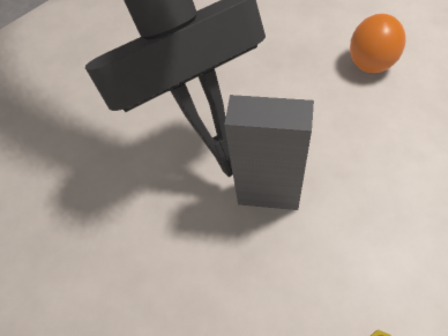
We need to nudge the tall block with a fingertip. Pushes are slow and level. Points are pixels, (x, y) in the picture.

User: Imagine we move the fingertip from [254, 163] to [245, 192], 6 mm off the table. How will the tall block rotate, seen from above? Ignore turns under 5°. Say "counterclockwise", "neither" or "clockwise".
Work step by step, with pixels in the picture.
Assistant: In the picture, it goes mostly down.
The center of mass is at [269, 161]. Projected to the push's height, it's at [269, 193].
The push's line passes left of the center of mass.
Pushing down, left of the center of mass, turns it counterclockwise.
Answer: counterclockwise
